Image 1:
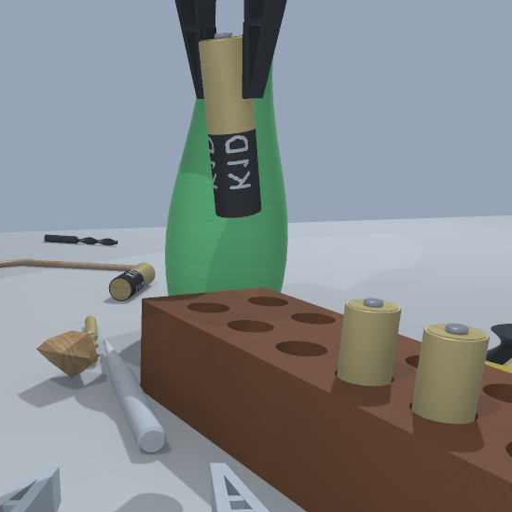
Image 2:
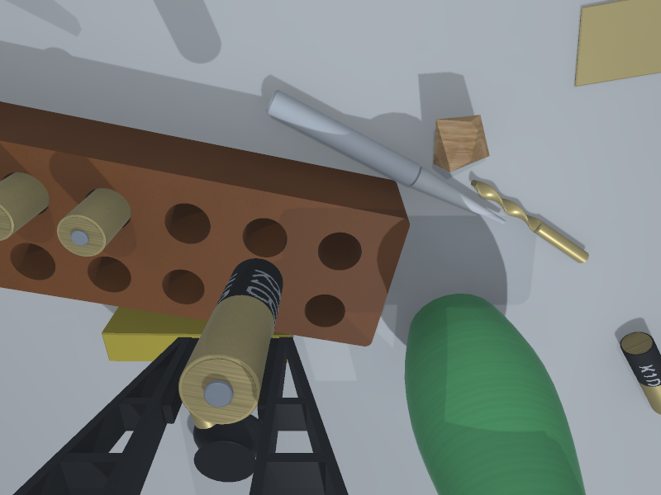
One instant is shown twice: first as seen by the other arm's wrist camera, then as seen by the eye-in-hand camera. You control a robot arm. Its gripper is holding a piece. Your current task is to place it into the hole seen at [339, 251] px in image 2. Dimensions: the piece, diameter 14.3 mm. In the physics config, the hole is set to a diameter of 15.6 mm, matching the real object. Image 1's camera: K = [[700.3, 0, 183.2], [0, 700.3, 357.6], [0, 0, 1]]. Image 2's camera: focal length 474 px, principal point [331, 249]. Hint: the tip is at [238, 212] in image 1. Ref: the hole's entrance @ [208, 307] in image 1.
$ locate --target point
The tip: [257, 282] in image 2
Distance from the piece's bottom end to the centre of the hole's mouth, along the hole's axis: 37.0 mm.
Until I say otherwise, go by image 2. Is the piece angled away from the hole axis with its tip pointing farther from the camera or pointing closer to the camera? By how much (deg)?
11.2 deg farther
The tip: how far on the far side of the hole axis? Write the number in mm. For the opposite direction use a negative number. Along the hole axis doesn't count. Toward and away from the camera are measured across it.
-8.8
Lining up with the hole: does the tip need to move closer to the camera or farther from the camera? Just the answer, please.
Farther
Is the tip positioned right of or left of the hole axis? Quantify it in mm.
24.4 mm left
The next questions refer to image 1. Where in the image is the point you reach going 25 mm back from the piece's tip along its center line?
[231, 129]
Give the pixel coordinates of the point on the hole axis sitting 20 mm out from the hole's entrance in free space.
[211, 252]
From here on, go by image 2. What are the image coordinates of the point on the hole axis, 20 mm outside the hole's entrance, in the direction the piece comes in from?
[340, 283]
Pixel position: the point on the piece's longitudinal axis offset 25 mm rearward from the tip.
[242, 324]
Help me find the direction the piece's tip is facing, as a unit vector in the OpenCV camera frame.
[-0.02, -0.31, 0.95]
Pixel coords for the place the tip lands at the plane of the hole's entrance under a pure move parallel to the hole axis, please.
[272, 222]
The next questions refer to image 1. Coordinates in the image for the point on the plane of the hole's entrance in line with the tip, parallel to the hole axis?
[231, 326]
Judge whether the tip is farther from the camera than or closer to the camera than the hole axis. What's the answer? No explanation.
Closer
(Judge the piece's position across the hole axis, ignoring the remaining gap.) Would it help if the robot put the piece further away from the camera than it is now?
Yes
